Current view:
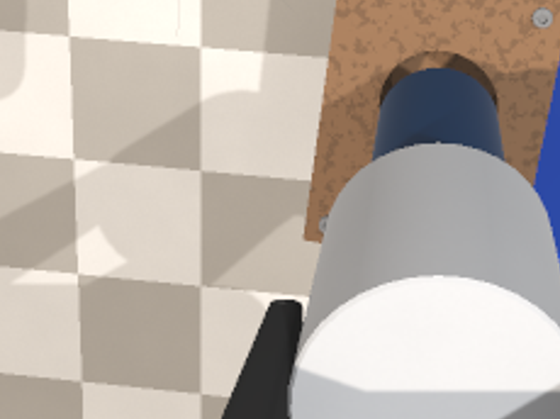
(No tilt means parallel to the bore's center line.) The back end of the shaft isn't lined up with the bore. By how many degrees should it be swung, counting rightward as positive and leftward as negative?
-4°

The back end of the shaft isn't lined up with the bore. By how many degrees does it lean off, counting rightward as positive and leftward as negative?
+4°

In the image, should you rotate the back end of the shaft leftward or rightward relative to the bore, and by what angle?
Leftward, 4°
